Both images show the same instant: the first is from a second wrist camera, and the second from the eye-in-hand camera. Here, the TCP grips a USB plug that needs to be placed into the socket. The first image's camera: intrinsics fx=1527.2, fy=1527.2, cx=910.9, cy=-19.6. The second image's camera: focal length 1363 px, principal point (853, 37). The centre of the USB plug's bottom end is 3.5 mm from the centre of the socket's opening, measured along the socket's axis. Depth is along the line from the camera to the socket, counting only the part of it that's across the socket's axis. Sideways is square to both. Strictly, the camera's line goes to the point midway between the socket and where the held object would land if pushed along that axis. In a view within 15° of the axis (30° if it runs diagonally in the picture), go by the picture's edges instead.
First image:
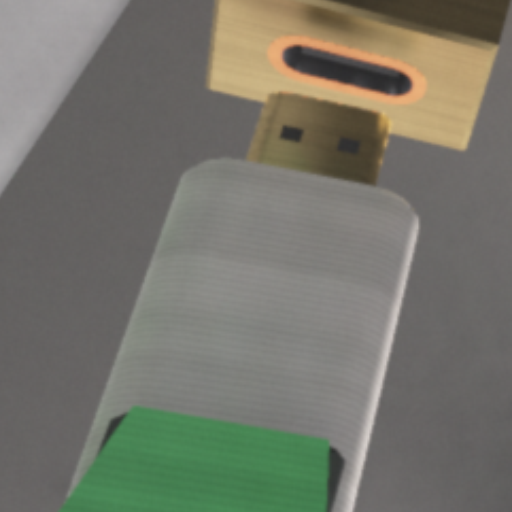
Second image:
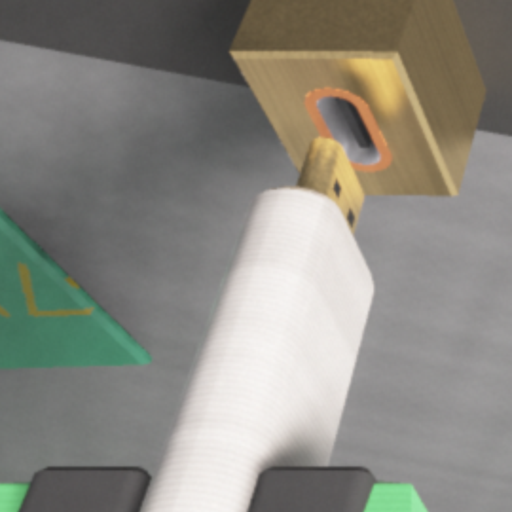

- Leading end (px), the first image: (330, 109)
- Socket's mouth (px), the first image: (347, 70)
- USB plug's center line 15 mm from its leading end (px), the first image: (271, 307)
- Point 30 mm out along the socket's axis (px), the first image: (202, 474)
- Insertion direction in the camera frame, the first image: [0.02, -0.72, 0.70]
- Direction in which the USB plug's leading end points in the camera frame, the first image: [-0.01, -0.76, 0.65]
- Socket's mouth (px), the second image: (349, 131)
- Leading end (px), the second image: (338, 169)
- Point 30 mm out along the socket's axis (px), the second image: (222, 500)
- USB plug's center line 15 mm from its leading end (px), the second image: (286, 337)
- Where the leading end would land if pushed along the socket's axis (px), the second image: (350, 133)
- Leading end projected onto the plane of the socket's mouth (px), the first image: (344, 69)

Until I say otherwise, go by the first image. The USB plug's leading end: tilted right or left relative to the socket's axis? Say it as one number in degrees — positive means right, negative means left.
-3

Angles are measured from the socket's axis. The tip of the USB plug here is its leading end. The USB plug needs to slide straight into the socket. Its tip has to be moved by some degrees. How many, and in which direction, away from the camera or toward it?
3 degrees, away from the camera.

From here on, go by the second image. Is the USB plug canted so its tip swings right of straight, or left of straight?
Left

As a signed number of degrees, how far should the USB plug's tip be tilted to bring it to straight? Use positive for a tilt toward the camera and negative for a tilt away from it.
+4°

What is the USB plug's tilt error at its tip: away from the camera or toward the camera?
The tip is off by 4° away from the camera.
